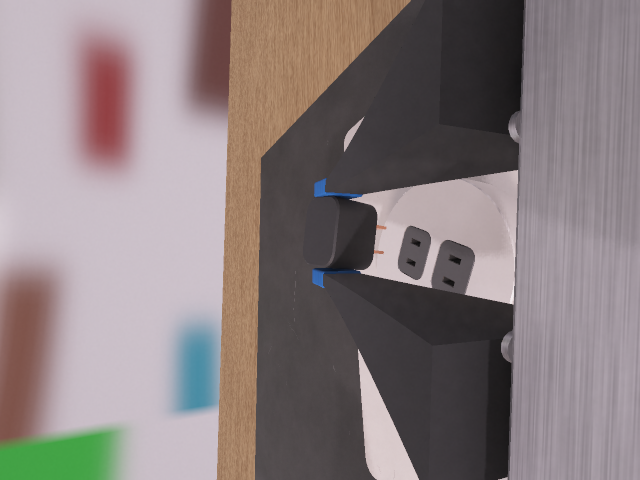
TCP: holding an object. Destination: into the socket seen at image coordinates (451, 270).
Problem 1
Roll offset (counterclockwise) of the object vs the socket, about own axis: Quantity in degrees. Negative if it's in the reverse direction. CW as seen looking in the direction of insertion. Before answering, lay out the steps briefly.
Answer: Across its tip, its midline runs from [379, 253] to [382, 226]
Matched to the socket, that would run from [376, 253] to [384, 227]
So it's rolled about 15° counterclockwise
Answer: 15
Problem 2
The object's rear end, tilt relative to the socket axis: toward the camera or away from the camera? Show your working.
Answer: If it were straight, the object would be seen about 53° from end-on
It's seen about 42° from end-on
Its rear end leans 53 - 42 = 11° toward the camera, so its tip points away from the camera
Answer: Toward
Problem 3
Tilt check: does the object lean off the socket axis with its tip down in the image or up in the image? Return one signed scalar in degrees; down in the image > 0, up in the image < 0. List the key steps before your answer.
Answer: Tip at [380, 240]
30 mm back along its center line: [337, 233]
If it were straight, that would be at [330, 237]
The difference has a component of 3.2 px up in the image
At about 2.12 px/mm, that's 3.2 / 2.12 = 1.5 mm
Its rear end leans asin(1.5 / 30) = 3° that way, so its tip points down in the image
Answer: 3
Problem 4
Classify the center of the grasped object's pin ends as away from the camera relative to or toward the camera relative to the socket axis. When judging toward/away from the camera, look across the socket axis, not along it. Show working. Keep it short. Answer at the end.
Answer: Tip at [380, 240], socket at [451, 270]
Gap along the axis ≈ 37.8 mm
Pushed straight in, it lands at [434, 243]
Its miss has a component of 17.5 px away from the camera
Scale that way ≈ 1.4 px/mm
Offset = 17.5 / 1.4 = 12.5 mm
Answer: Away
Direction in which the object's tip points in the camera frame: [0.78, 0.10, 0.62]
